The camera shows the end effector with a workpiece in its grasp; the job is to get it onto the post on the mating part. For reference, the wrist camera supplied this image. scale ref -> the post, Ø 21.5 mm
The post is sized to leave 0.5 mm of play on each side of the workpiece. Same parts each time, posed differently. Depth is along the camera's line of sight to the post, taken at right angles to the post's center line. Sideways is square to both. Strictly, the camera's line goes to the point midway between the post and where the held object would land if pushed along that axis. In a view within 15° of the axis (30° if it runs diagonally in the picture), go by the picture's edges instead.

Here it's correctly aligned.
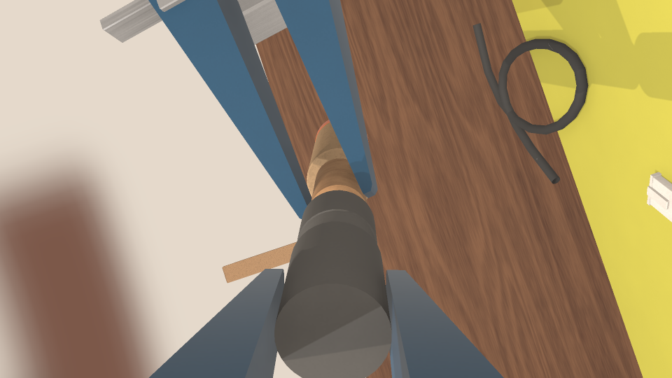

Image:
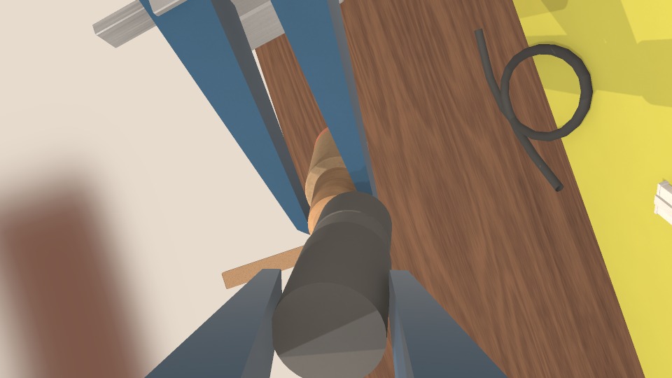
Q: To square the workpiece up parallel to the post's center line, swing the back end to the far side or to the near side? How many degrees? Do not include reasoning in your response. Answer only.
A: 0 deg

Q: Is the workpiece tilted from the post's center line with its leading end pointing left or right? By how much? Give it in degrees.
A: Right, 6 deg

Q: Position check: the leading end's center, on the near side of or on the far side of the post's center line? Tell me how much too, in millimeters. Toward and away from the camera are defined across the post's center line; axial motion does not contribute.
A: Near side, 1 mm
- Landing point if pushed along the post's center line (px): (355, 223)
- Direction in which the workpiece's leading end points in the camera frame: [0.12, -0.30, 0.95]

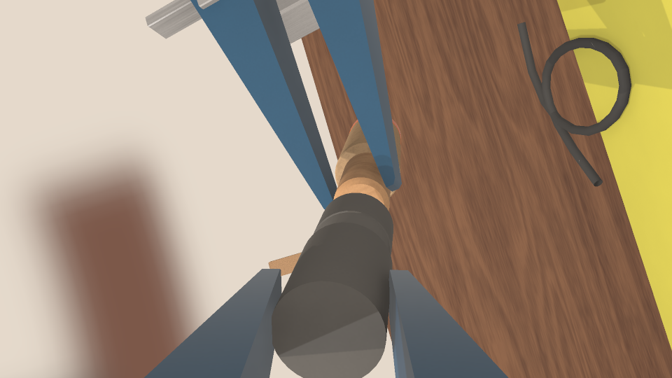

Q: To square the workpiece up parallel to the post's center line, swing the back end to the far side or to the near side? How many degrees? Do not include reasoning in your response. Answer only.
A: Far side, 1 deg

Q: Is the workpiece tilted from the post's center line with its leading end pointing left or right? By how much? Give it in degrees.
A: Right, 1 deg

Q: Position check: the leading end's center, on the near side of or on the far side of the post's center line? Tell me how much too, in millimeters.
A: Far side, 2 mm
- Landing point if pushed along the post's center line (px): (360, 210)
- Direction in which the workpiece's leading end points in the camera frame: [0.13, -0.29, 0.95]

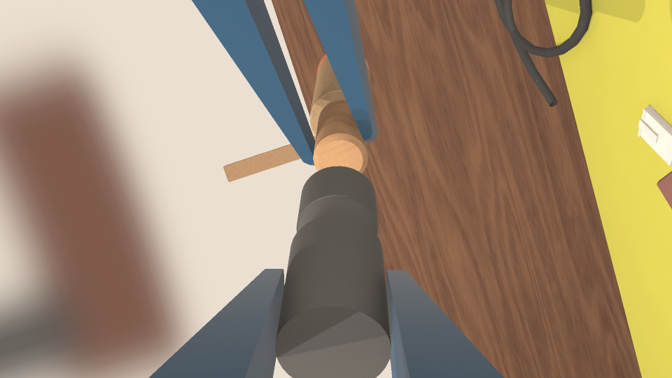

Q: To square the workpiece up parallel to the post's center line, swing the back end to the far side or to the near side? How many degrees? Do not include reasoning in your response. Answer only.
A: Near side, 1 deg

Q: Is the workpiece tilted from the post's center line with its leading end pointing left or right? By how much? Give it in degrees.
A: 0 deg

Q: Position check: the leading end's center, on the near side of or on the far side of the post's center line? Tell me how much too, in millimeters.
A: 0 mm
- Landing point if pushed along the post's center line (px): (339, 160)
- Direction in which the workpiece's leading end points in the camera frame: [0.02, -0.50, 0.87]

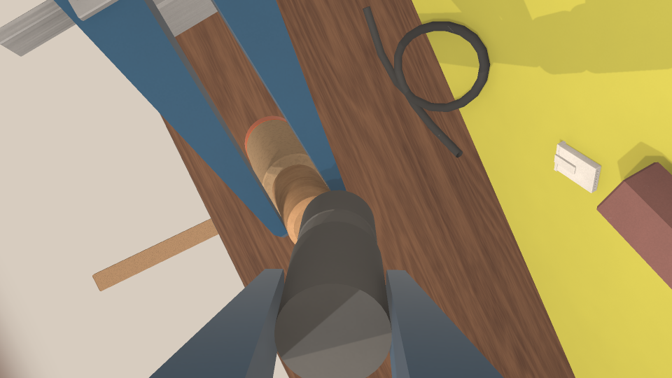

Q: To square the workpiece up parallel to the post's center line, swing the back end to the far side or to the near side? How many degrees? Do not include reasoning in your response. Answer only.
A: Far side, 9 deg

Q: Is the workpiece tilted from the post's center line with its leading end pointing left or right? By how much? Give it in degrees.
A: Right, 13 deg
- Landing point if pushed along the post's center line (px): (335, 220)
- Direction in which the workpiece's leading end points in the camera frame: [0.02, -0.31, 0.95]

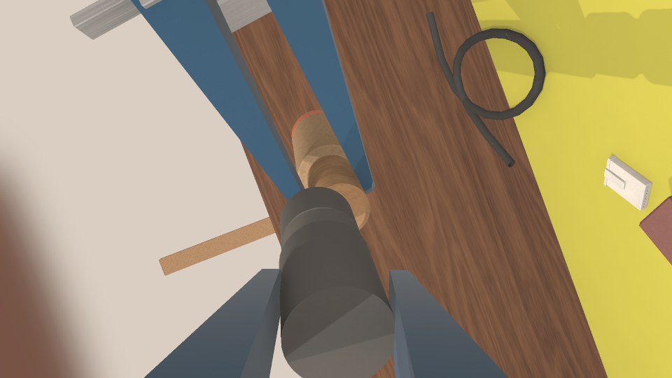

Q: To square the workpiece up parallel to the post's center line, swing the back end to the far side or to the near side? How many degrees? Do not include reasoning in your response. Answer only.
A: 0 deg

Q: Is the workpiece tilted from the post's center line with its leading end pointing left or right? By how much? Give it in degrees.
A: 0 deg

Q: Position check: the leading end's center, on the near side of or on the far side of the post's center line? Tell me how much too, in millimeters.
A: Near side, 4 mm
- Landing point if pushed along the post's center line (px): (314, 209)
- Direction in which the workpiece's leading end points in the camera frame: [-0.11, -0.34, 0.94]
